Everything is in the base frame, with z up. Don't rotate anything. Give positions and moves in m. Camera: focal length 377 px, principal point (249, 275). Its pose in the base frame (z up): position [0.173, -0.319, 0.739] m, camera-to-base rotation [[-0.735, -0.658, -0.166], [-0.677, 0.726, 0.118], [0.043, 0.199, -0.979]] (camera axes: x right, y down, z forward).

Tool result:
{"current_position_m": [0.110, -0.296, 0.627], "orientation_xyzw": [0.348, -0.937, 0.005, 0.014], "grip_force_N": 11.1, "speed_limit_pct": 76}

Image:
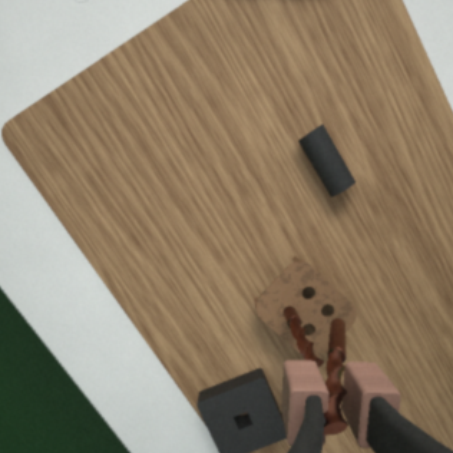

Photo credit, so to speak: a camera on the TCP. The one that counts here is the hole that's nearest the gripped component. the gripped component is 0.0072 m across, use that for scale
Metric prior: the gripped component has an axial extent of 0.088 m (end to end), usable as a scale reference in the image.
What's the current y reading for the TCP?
-0.296
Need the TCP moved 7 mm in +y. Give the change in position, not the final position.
[0.000, 0.007, 0.000]
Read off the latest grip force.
11.1 N
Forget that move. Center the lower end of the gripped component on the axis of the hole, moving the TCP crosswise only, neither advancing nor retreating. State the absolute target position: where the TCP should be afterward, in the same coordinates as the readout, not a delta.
[0.109, -0.297, 0.627]
